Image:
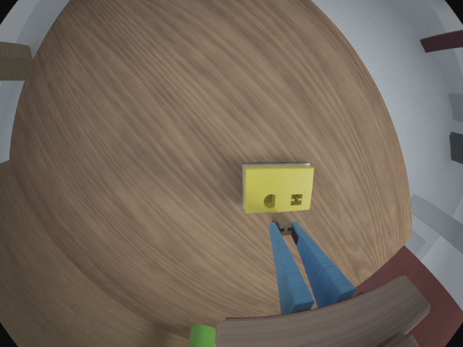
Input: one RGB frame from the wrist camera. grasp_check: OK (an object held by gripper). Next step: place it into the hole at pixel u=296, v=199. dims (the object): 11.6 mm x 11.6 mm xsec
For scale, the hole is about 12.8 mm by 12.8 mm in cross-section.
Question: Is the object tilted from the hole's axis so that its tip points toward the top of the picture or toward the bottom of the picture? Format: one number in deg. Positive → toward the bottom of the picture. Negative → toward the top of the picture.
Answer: +8
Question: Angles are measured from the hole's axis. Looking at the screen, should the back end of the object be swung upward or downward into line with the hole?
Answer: downward
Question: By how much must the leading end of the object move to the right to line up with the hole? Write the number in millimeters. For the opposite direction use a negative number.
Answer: +22.8
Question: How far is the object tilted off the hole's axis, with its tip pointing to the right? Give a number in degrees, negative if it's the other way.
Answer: -2
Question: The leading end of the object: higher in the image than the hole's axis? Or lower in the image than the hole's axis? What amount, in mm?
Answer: 19.0 mm lower
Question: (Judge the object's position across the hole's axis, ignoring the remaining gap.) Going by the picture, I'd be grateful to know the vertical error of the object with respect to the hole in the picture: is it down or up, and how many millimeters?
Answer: Down, 19.0 mm
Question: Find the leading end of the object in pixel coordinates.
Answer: [276, 218]
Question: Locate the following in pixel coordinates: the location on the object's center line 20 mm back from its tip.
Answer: [281, 224]
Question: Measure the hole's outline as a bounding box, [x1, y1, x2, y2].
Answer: [290, 194, 302, 205]
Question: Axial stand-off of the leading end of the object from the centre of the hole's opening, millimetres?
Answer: 4.8 mm
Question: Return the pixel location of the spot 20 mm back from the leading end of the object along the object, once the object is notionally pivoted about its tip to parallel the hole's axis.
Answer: [280, 227]
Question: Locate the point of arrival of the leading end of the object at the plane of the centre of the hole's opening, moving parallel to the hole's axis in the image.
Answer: [275, 216]
